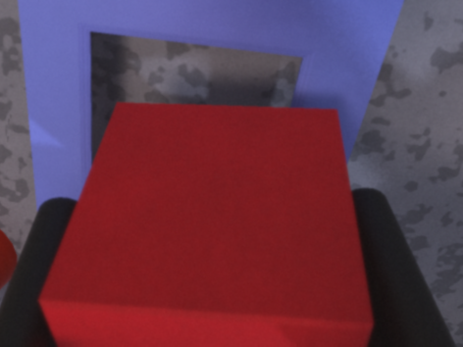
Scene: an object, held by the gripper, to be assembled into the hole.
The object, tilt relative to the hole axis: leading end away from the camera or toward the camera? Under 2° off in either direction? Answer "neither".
Toward
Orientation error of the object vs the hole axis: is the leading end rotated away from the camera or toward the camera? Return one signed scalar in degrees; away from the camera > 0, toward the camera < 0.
-4
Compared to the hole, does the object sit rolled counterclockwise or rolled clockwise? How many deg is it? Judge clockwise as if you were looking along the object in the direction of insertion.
Counterclockwise, 8°
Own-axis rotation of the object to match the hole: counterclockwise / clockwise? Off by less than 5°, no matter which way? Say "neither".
Clockwise
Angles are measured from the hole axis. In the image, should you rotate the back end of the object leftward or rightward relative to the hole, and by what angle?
Rightward, 3°
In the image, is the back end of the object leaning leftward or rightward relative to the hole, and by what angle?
Leftward, 3°
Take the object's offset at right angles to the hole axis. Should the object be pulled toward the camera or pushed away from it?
pulled
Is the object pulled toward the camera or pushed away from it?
pushed
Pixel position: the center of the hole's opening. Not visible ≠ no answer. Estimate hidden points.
(186, 133)
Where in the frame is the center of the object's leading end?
(226, 181)
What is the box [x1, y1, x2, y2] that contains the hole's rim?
[88, 33, 304, 212]
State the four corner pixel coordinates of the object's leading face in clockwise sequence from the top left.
(121, 102), (333, 109), (313, 247), (143, 237)
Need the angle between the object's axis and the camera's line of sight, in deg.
46°
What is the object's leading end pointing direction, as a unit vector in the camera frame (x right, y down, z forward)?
[0.09, -0.60, 0.79]
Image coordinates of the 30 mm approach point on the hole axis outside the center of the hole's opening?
(174, 237)
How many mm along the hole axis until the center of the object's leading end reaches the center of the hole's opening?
9.8 mm
